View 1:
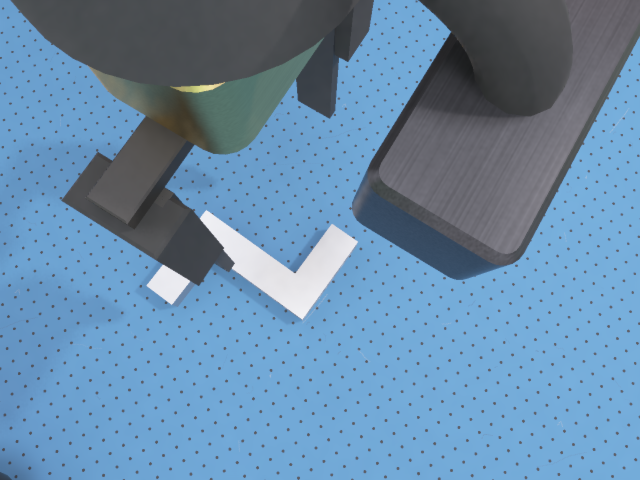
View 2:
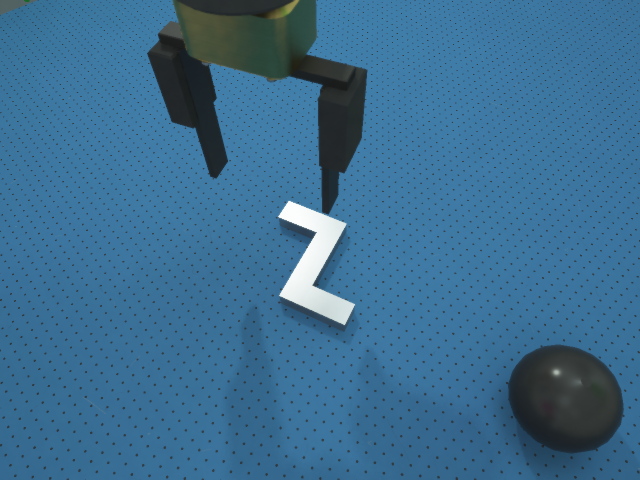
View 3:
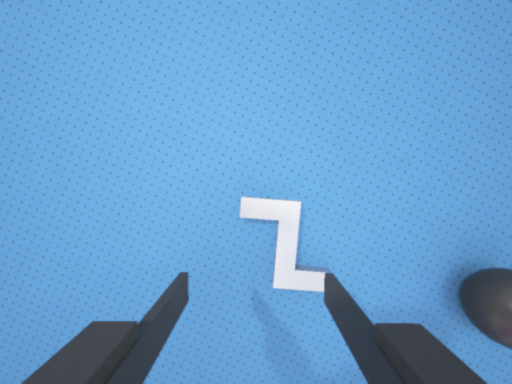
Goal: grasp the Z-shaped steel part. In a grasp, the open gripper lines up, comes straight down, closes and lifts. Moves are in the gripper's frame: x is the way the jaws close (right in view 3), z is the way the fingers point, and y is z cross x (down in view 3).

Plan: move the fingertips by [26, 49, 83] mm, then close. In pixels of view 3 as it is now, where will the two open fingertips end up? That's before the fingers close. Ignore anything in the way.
[243, 293] and [323, 293]

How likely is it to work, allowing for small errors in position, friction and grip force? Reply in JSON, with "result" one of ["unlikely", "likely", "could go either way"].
{"result": "unlikely"}

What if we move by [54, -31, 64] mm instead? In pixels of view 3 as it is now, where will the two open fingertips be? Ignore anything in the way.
[274, 213] and [364, 214]

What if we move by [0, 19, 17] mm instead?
[197, 302] and [315, 303]
